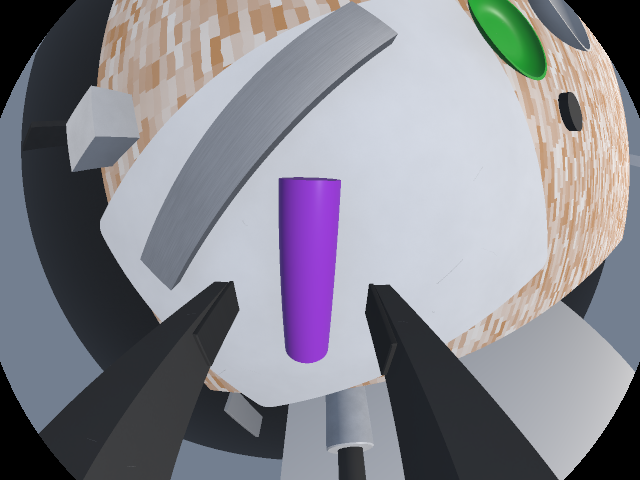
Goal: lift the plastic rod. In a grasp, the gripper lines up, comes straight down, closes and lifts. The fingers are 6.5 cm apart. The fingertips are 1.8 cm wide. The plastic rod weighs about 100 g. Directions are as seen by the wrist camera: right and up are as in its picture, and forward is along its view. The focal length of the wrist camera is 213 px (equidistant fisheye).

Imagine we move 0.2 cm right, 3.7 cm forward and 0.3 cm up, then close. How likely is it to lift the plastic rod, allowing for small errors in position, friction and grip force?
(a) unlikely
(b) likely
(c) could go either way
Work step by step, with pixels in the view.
Open fingertips: (260, 278) and (358, 279)
Their height above the table: 1.5 cm
Way in: clear.
The fingers overlap it by 1.9 cm from their tips.
Width at the pads: 3.4 cm
Once gripped, the pads press on it head-on.
Weight: about 100 g
Center of mass: (307, 280), 0.1 cm horizontally from the middle of where it's gripped
The pads can hold that.
Answer: b
